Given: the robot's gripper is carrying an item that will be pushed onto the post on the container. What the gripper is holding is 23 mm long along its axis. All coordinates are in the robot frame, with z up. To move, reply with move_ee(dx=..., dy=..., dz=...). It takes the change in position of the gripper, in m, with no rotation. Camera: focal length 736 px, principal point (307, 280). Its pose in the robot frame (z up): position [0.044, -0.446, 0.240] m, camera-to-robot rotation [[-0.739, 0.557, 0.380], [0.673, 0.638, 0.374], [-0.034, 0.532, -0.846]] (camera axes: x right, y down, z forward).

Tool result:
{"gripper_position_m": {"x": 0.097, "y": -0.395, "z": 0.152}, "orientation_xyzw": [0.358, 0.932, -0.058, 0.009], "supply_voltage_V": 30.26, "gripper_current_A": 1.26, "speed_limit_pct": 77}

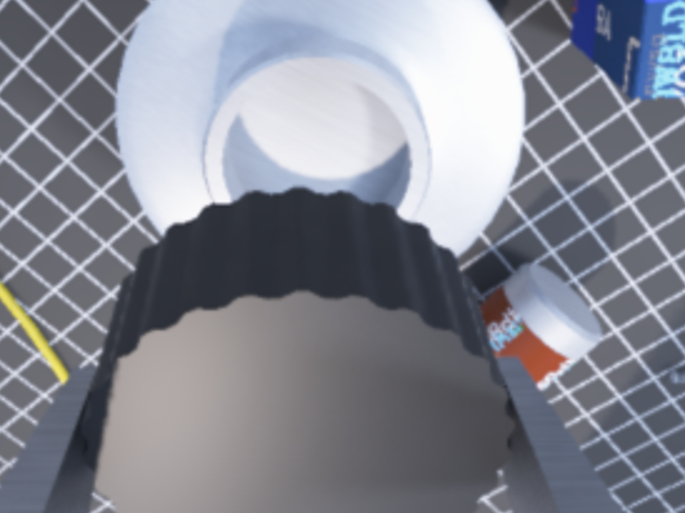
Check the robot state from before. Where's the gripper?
{"x": 0.097, "y": -0.395, "z": 0.152}

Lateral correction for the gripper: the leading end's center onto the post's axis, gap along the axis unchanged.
move_ee(dx=-0.004, dy=-0.002, dz=0.000)

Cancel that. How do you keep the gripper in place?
move_ee(dx=0.000, dy=0.000, dz=0.000)
